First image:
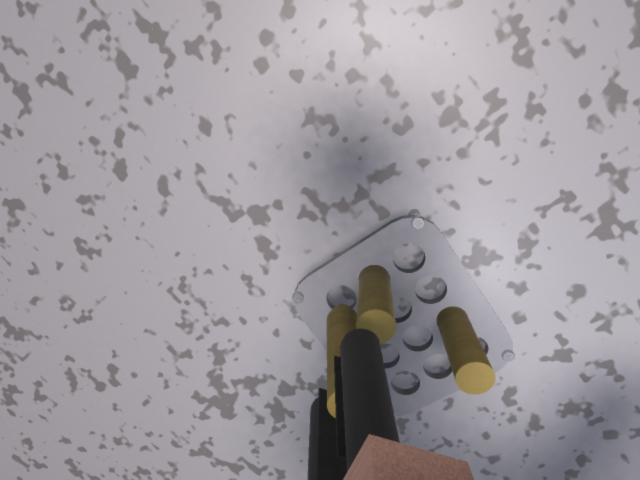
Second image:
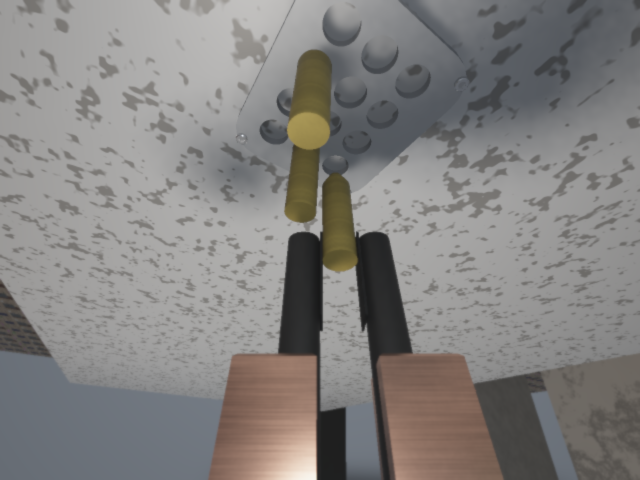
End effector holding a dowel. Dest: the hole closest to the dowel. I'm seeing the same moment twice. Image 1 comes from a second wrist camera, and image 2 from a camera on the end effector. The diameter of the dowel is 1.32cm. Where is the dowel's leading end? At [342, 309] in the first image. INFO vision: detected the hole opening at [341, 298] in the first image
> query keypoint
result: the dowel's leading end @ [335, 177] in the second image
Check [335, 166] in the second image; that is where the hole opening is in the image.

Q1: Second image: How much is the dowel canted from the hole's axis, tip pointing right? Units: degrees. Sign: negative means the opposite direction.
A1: -2

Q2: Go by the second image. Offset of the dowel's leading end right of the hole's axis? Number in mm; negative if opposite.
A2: 0

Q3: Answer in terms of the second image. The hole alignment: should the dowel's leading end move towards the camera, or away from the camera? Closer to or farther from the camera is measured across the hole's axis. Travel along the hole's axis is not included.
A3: Away

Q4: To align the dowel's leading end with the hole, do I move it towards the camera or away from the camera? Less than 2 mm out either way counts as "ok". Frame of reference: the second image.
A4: ok

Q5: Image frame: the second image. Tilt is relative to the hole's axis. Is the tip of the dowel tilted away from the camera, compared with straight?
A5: Yes

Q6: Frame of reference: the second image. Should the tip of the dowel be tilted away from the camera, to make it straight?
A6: No

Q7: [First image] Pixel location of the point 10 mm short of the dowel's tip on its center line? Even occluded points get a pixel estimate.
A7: [343, 323]

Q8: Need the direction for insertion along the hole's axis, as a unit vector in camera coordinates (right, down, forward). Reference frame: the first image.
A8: [0.11, -0.31, 0.94]

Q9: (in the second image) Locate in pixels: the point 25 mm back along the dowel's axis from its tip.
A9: [337, 212]

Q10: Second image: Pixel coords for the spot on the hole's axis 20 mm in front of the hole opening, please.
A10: [334, 194]

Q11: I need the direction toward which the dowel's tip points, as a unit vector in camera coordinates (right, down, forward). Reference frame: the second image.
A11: [0.00, -0.74, 0.67]

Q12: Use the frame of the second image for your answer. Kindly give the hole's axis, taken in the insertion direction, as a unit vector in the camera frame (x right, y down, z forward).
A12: [0.04, -0.82, 0.57]

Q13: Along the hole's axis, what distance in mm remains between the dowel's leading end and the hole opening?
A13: 9 mm

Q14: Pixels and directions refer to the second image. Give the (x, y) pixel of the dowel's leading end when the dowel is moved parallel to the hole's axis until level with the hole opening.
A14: [335, 164]

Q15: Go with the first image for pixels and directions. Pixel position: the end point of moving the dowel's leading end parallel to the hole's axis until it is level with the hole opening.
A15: [343, 299]

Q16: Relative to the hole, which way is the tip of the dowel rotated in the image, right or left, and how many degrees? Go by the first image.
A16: Left, 6 degrees

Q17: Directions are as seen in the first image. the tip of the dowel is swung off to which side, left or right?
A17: left
